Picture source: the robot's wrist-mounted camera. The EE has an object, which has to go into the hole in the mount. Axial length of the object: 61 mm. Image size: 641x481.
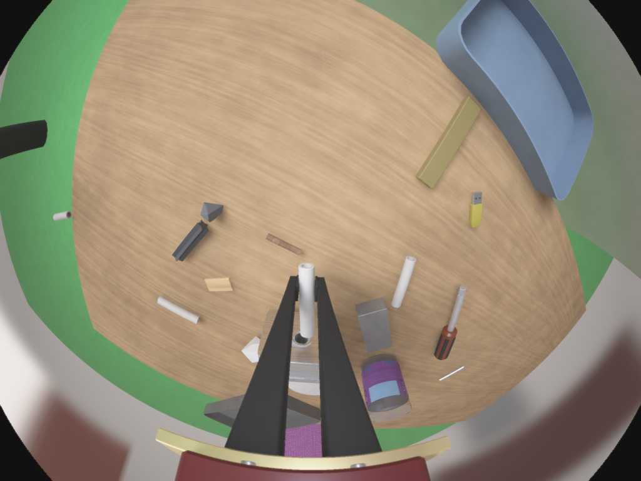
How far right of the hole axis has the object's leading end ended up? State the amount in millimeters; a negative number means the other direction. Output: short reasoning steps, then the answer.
Leading end at [307, 333], hole at [301, 337]
Gap along the axis ≈ 12.6 mm
Pushed straight in, it lands at [306, 342]
Its miss has a component of 5.1 px right
Scale that way ≈ 1.16 px/mm
Offset = 5.1 / 1.16 = 4.4 mm
Final answer: 4.4

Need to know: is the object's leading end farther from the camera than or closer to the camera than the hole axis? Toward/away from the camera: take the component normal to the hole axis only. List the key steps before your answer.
Leading end at [307, 333], hole at [301, 337]
Gap along the axis ≈ 12.6 mm
Pushed straight in, it lands at [306, 342]
Its miss has a component of 4.8 px closer to the camera
Scale that way ≈ 0.87 px/mm
Offset = 4.8 / 0.87 = 5.5 mm
Final answer: Closer

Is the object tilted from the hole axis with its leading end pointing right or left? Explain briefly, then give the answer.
Leading end at [307, 333]
50 mm back along its center line: [306, 279]
If it were straight, that would be at [313, 286]
The difference has a component of 7.9 px left
At about 1.42 px/mm, that's 7.9 / 1.42 = 5.6 mm
Its rear end leans asin(5.6 / 50) = 6° that way, so its leading end points right
Final answer: Right

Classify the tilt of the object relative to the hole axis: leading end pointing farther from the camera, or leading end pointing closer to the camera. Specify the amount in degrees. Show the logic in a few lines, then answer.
If it were straight, the object would be seen about 41° from end-on
It's seen about 51° from end-on
Its rear end leans 51 - 41 = 10° farther from the camera, so its leading end points closer to the camera
Final answer: Closer, 10 degrees
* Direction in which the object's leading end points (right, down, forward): [-0.02, 0.96, 0.26]
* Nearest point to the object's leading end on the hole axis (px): [302, 328]
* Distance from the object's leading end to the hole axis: 7.1 mm
